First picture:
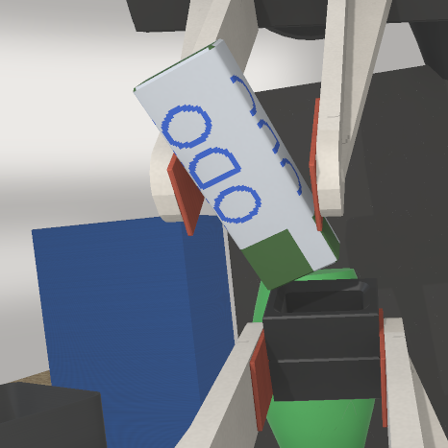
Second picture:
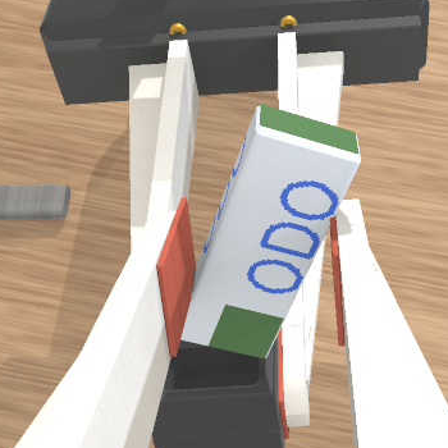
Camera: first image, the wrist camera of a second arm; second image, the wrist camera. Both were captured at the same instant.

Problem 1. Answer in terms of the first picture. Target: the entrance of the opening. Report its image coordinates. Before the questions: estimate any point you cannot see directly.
(322, 296)
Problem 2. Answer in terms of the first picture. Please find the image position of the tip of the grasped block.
(305, 267)
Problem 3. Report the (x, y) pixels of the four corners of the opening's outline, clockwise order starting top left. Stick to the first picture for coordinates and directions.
(284, 287), (363, 284), (363, 306), (279, 309)
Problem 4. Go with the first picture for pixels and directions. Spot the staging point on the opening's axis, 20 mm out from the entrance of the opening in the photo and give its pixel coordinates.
(315, 214)
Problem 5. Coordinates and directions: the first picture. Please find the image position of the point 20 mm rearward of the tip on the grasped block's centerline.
(257, 191)
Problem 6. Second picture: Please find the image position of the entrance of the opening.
(211, 361)
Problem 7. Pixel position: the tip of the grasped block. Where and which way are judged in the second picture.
(222, 332)
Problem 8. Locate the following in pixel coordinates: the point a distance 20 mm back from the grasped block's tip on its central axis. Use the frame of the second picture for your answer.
(255, 256)
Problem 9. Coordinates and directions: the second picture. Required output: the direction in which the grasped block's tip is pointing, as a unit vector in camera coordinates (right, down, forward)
[-0.34, 0.79, 0.50]
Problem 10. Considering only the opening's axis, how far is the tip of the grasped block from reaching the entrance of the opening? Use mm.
8 mm
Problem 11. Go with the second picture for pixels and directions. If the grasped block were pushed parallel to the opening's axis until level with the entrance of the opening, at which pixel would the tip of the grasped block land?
(228, 359)
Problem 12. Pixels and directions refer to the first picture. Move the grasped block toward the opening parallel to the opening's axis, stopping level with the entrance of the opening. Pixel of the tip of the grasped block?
(308, 297)
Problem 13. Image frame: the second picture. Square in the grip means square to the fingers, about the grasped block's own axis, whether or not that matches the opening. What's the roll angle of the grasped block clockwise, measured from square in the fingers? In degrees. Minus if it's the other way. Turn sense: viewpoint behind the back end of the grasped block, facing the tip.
-1
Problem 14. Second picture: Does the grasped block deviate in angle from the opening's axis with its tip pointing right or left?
left
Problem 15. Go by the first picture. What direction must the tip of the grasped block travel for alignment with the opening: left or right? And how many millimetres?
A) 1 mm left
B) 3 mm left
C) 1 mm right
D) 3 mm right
D
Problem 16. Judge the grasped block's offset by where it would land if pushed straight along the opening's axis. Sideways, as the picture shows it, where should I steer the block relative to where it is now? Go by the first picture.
Further right
